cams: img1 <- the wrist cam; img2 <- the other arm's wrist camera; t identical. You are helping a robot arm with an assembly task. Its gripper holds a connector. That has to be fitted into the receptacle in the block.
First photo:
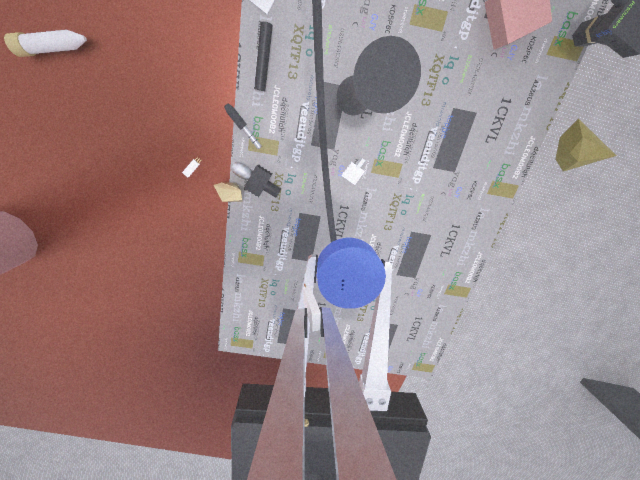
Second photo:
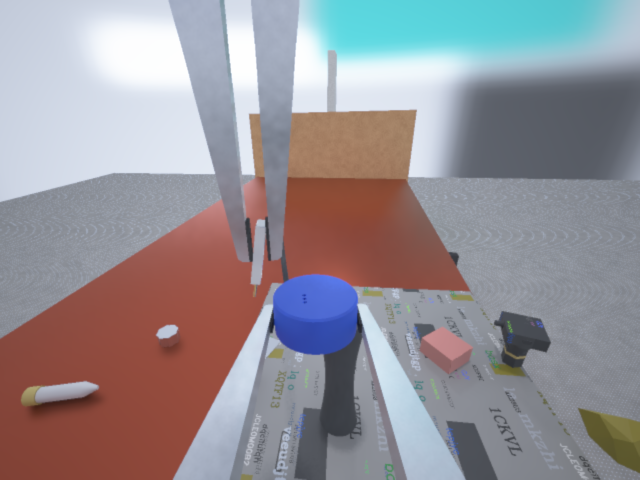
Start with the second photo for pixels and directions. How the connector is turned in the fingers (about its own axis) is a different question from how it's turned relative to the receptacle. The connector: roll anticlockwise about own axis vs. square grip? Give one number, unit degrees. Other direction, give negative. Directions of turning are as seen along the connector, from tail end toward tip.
-2

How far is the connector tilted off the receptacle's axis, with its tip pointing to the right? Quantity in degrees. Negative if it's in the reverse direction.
-10

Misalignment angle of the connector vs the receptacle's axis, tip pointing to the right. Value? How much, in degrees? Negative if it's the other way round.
-10

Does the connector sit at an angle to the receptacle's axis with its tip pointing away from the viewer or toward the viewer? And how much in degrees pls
0°
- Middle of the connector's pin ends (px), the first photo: (304, 288)
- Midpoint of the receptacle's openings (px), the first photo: (342, 285)
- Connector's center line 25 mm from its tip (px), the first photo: (314, 316)
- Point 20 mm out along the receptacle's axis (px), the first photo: (348, 306)
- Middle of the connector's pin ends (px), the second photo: (255, 293)
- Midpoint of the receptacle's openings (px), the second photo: (304, 298)
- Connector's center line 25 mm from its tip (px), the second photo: (260, 234)
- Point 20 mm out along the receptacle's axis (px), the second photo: (303, 253)
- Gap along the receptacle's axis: 3.7 mm
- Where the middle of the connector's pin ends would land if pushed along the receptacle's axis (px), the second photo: (256, 300)
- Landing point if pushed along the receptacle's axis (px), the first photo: (304, 285)

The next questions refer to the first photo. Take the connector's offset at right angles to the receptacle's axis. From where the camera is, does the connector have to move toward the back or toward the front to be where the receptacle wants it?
back
